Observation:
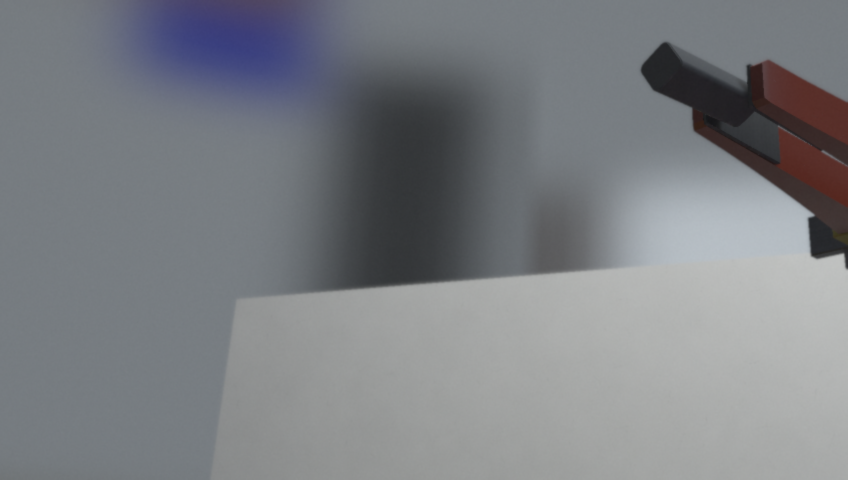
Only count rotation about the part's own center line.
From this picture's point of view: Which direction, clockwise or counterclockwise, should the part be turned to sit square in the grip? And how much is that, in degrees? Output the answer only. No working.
clockwise, 28 degrees
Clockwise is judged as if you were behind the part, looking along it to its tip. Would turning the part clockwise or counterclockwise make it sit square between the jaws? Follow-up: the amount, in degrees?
counterclockwise, 28 degrees
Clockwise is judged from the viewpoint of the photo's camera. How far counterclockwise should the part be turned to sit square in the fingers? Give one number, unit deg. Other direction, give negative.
-28
